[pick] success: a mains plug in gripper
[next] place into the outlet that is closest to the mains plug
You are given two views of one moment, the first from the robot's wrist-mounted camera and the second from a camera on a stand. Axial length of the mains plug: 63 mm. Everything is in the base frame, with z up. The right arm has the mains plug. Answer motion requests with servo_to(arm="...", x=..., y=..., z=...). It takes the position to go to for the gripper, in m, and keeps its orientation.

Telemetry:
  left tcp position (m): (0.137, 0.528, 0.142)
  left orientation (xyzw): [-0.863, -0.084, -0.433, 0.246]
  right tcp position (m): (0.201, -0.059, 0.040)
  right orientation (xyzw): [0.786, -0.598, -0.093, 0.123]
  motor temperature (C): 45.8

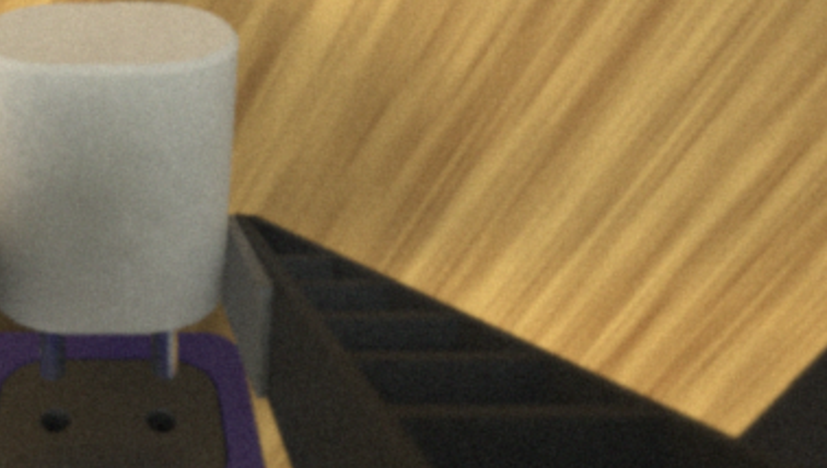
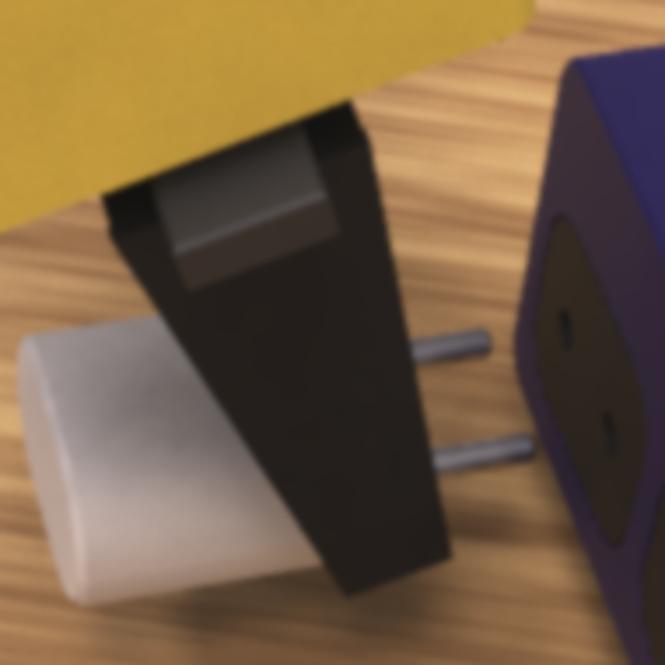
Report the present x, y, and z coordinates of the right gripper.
(0.201, -0.059, 0.040)
